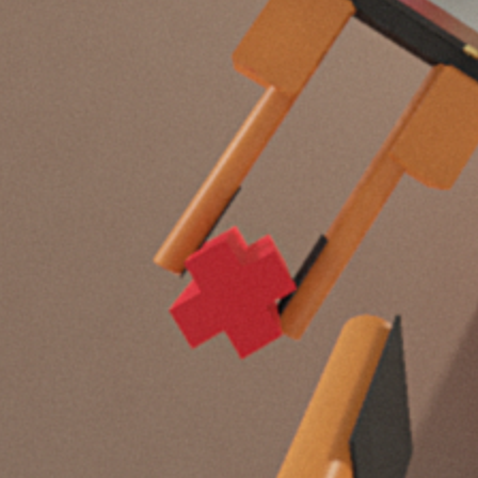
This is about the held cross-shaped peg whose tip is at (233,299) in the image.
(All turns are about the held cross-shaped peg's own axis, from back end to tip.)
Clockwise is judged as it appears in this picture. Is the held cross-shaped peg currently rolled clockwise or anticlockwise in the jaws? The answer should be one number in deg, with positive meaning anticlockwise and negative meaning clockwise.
-28.8
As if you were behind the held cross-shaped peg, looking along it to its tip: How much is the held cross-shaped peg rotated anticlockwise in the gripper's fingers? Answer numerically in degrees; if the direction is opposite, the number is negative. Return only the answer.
28.8
